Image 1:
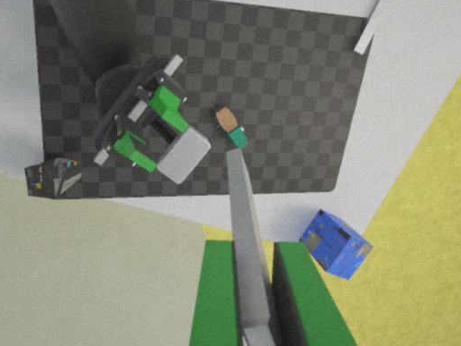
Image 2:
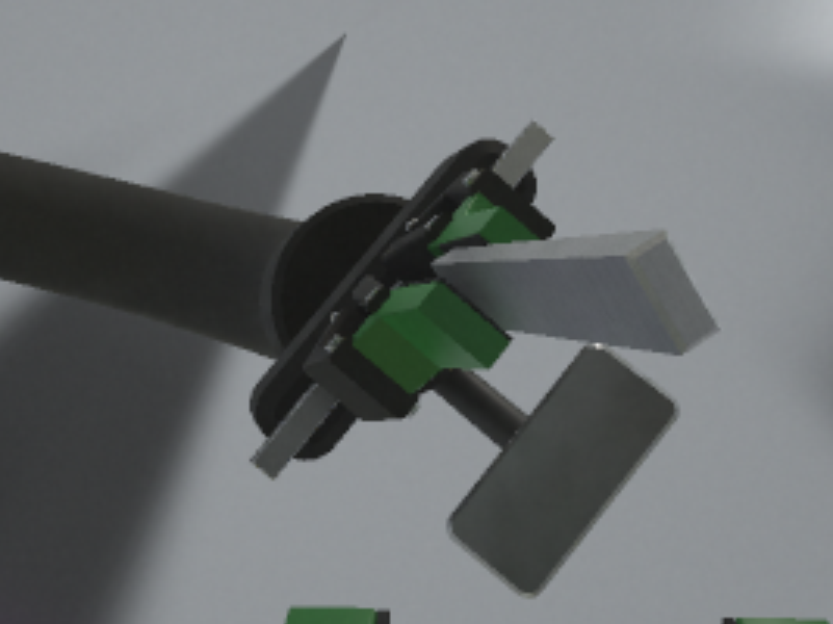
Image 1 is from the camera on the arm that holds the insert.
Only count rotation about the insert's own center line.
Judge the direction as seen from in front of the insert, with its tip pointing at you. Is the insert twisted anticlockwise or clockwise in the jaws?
Clockwise

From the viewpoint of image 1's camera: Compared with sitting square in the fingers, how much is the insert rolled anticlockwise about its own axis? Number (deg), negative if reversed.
18.1

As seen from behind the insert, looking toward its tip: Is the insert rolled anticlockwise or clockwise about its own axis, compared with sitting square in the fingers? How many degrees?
18.1 degrees anticlockwise

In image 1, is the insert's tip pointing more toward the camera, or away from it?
Away

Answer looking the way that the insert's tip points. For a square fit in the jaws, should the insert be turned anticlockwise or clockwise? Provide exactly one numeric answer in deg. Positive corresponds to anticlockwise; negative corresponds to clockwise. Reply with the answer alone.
-18.1
